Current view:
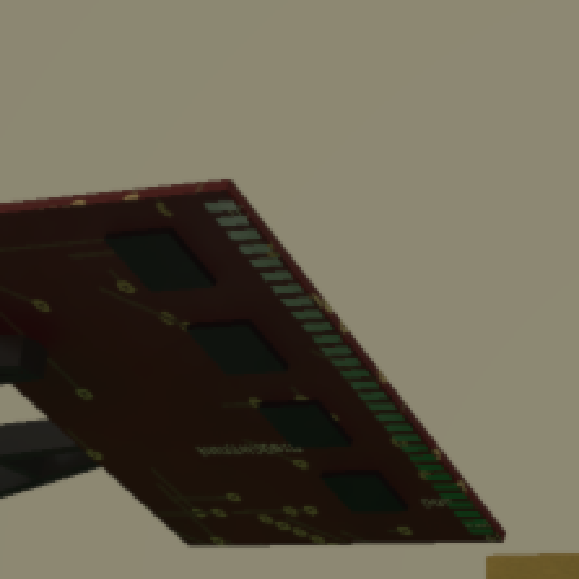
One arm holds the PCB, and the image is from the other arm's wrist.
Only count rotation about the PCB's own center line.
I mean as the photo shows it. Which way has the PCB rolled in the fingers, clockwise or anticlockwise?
Clockwise
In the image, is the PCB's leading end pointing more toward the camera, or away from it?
Toward
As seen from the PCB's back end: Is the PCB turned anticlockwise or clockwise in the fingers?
Anticlockwise
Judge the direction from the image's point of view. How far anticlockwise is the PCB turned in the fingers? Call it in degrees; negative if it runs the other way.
-17
